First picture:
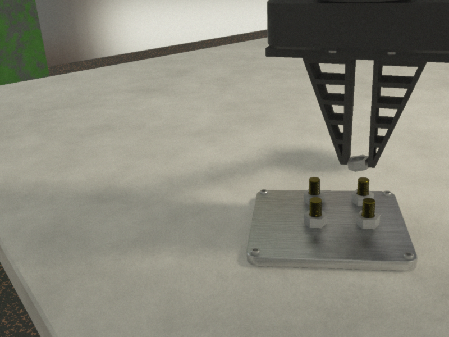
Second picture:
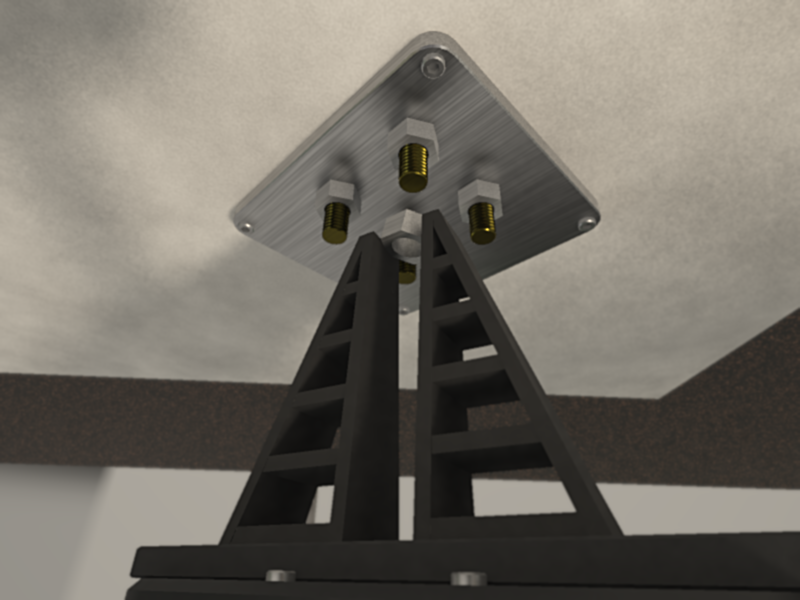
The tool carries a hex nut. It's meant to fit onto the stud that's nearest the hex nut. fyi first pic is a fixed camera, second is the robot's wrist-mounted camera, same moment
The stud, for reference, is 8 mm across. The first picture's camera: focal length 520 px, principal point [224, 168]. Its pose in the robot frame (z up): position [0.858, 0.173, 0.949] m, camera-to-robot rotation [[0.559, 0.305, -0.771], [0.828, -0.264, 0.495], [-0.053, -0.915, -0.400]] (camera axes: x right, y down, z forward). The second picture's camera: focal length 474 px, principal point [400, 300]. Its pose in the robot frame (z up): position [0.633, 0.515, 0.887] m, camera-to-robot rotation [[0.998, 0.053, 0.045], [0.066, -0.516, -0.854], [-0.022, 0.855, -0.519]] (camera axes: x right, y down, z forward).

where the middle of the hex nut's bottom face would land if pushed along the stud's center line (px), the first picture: [358, 181]
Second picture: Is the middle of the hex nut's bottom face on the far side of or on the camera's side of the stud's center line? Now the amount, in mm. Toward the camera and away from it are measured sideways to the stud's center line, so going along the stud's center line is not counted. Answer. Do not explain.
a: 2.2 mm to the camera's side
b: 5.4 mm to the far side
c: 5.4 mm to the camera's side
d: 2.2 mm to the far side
b
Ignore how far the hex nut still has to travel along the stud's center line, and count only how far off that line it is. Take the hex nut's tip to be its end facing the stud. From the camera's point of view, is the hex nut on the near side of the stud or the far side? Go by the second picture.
The far side.
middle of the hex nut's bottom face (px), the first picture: [359, 168]
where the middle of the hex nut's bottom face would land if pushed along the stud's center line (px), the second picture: [413, 197]
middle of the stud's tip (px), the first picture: [363, 179]
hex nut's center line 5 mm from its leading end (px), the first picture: [358, 161]
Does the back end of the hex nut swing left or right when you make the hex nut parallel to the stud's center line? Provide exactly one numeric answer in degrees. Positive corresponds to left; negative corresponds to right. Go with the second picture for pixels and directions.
-11.4
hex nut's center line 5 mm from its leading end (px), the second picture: [409, 242]
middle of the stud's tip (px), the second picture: [413, 183]
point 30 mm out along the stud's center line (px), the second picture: [412, 278]
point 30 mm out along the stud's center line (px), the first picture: [366, 138]
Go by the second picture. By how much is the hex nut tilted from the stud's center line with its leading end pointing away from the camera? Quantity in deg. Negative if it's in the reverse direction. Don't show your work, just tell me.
-3.3
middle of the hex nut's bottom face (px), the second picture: [413, 226]
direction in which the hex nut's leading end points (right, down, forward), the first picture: [0.22, 0.93, 0.28]
